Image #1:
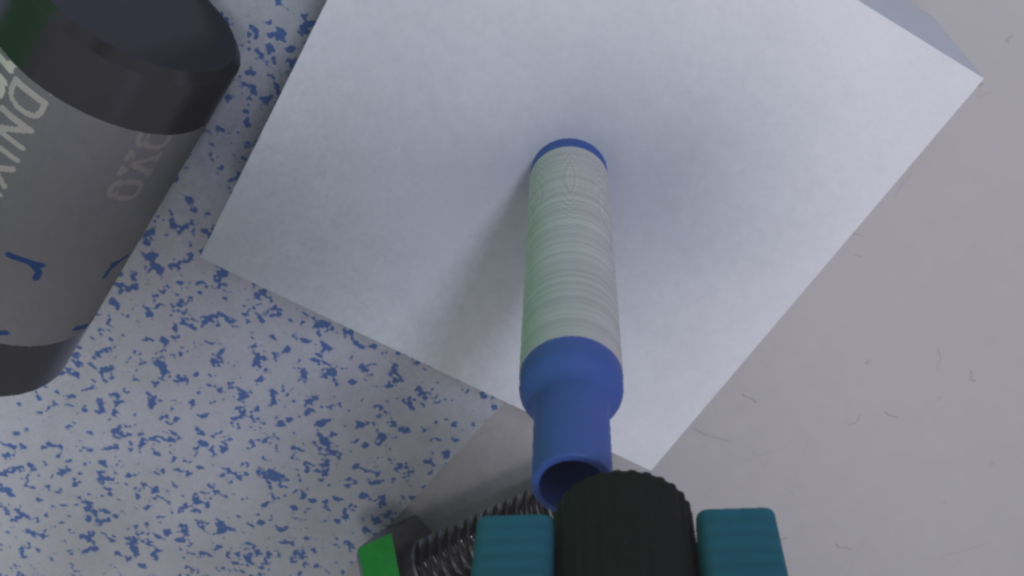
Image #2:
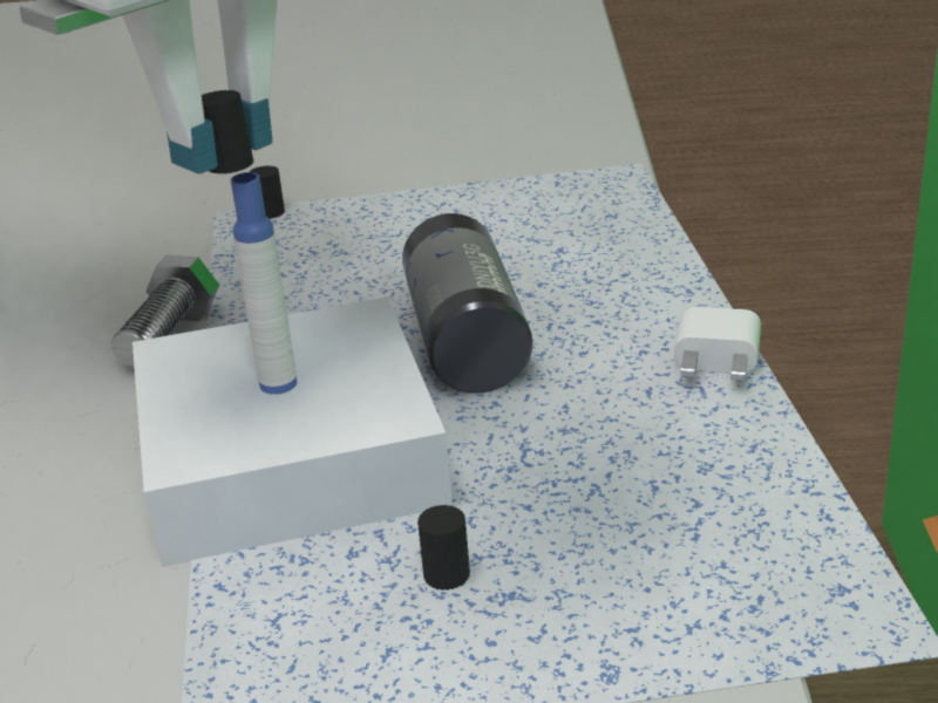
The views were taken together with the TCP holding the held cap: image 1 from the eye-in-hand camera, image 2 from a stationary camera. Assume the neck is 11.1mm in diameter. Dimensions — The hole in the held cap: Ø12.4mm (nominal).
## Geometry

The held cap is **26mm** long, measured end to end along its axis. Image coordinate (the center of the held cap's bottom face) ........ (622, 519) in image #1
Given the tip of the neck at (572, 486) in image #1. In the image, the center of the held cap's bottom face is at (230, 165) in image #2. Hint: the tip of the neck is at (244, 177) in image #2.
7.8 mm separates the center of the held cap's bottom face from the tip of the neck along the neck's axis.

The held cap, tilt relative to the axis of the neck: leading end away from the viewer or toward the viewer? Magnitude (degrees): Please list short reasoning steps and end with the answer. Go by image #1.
If it were straight, the held cap would be seen about 44° from end-on
It's seen about 47° from end-on
Its back end leans 47 - 44 = 3° away from the viewer, so its leading end points toward the viewer
So: 3° toward

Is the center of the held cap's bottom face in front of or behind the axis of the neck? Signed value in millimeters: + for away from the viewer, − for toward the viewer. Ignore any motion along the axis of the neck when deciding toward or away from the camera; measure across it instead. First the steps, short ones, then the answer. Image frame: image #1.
Image #1: leading end at (622, 519), neck at (572, 486)
Image #2: leading end at (230, 165), neck at (244, 177)
Let g be the gap along the axis, d the offset away from image #1's camera, and s the offset to the right in image #1
s ≈ 6.4 mm
In image #1 it looks 4.2 mm out along the axis: 0.67 g + 0.74 d - 0.02 s = 4.2
In image #2 it looks 5.4 mm out along the axis: 0.92 g + 0.31 d - 0.23 s = 5.4
Solving: g = 7.9 mm, d = -1.3 mm
So: -1.3

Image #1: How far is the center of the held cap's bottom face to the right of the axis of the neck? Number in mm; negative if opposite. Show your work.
Leading end at (622, 519), neck at (572, 486)
Gap along the axis ≈ 7.8 mm
Pushed straight on, it lands at (620, 477)
Its miss has a component of 47.9 px to the right
Scale that way ≈ 7.47 px/mm
Offset = 47.9 / 7.47 = 6.4 mm
So: 6.4
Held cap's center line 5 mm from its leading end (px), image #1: (624, 549)
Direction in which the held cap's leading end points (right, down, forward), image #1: [0.03, -0.58, 0.81]
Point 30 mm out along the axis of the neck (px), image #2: (232, 103)
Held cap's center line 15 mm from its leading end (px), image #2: (222, 127)
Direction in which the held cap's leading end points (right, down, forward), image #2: [0.11, 0.87, 0.48]
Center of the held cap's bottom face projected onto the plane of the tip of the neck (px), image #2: (233, 184)

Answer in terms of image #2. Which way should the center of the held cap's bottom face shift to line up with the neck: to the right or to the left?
Right

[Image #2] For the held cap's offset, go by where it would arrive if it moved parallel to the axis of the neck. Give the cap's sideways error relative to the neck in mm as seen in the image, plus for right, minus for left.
-4.5 mm
